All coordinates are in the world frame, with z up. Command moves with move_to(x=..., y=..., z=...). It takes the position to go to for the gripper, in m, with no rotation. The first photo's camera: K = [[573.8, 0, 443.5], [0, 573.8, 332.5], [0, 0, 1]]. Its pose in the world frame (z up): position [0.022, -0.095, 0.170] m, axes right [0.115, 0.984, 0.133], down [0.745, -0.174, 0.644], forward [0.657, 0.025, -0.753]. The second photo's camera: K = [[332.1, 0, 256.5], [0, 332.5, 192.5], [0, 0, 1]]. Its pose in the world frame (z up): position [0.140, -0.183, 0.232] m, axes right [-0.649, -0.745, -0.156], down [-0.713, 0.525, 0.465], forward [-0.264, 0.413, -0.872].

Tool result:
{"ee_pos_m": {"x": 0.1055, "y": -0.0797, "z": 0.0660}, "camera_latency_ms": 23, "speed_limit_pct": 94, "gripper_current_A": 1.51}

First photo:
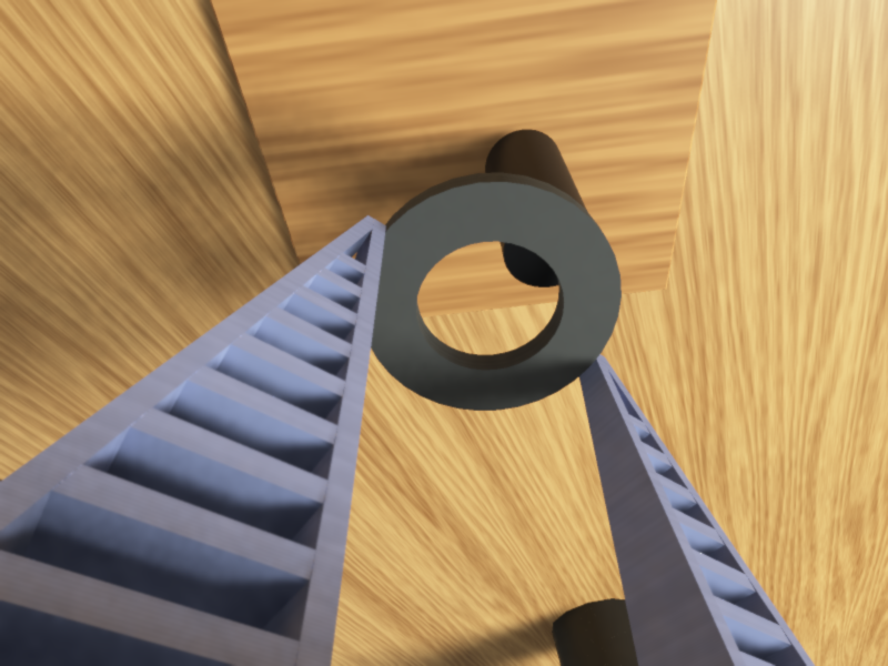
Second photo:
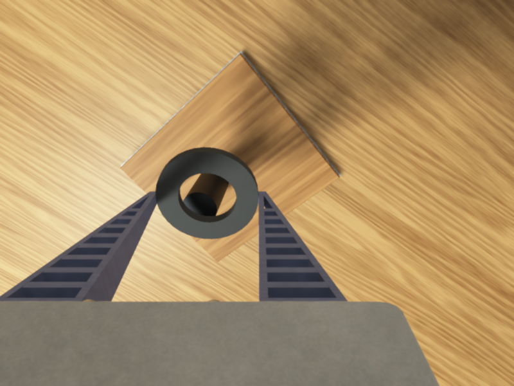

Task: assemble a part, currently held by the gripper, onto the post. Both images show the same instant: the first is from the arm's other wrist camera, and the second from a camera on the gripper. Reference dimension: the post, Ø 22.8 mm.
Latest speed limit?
94%
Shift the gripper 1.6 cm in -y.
move_to(x=0.1055, y=-0.0957, z=0.0660)
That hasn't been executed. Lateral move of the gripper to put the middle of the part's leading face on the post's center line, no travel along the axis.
move_to(x=0.0998, y=-0.0635, z=0.0675)
